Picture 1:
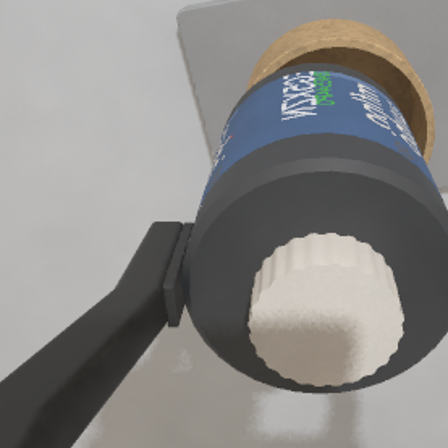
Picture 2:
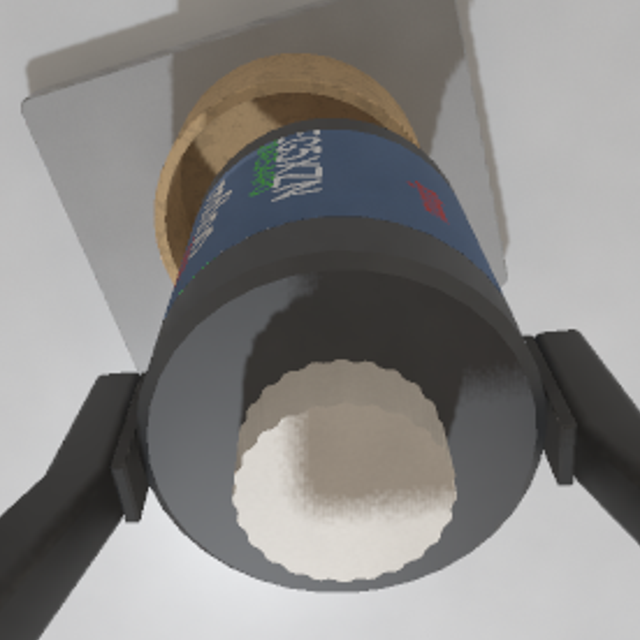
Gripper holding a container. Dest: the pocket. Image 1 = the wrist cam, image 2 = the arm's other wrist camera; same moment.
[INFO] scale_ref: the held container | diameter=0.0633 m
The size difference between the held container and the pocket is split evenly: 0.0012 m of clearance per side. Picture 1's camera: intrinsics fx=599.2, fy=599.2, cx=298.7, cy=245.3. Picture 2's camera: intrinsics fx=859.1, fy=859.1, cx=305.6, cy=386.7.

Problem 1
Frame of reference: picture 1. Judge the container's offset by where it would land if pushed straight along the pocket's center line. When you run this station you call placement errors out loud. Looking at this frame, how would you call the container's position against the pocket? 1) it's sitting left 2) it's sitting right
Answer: 1
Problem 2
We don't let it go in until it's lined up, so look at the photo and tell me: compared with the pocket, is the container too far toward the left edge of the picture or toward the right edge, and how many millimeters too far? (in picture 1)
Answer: Toward the left edge, 7.8 mm
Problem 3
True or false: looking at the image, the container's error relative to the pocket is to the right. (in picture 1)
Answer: False
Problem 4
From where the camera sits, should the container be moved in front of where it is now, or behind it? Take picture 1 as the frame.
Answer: behind
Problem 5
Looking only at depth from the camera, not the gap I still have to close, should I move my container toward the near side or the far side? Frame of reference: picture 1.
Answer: Toward the far side.
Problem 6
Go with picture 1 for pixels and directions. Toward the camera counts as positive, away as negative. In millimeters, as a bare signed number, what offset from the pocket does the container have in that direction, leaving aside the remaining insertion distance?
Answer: 1.7
